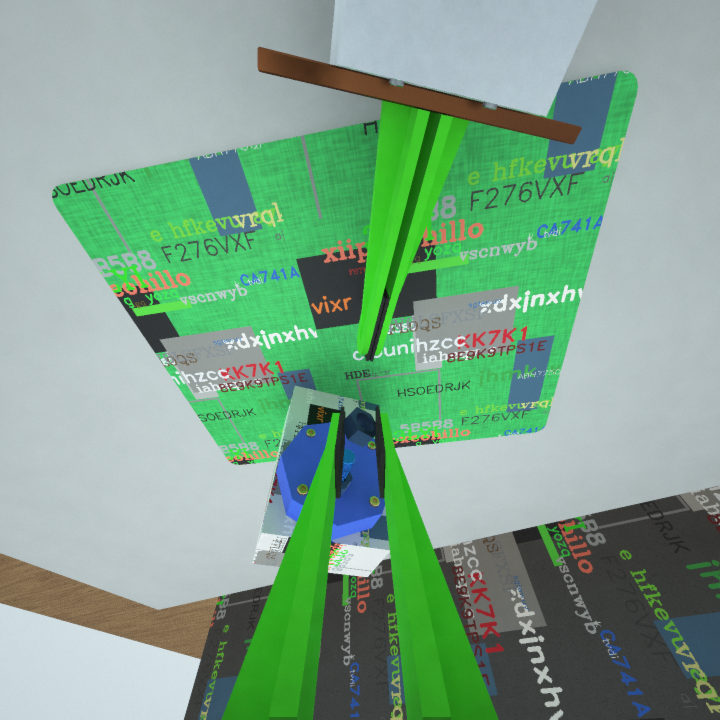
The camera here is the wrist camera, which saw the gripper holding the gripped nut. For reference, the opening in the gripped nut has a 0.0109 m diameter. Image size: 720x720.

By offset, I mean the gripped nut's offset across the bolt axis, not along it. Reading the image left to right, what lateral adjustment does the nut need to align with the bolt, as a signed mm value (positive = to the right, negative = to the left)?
+1.9 mm
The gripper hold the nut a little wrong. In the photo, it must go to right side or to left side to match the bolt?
Right side
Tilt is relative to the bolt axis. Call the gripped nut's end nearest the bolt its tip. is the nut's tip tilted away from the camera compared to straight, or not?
no
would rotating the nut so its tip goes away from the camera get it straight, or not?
yes
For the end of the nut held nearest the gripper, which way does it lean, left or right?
right
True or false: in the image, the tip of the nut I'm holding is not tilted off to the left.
False
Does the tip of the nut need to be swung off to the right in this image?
Yes.
